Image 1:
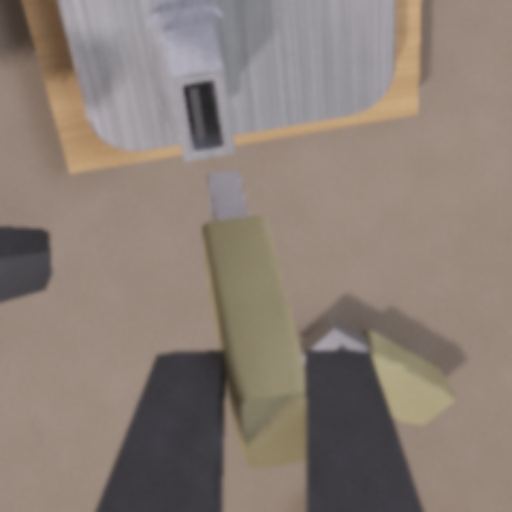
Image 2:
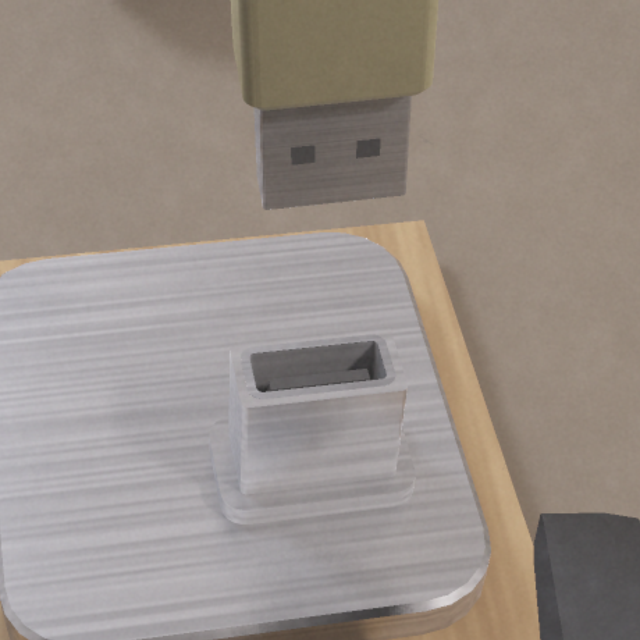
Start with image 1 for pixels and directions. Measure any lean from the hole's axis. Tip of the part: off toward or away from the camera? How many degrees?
Away, 3.2°

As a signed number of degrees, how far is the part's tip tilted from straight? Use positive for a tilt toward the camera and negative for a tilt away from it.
-3.2°

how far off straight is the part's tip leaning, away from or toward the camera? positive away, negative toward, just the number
+3.2°

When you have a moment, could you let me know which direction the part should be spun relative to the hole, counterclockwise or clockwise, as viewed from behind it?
Counterclockwise

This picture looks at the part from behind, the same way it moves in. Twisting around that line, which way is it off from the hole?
Clockwise.

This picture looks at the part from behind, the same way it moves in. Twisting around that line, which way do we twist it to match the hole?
Counterclockwise.
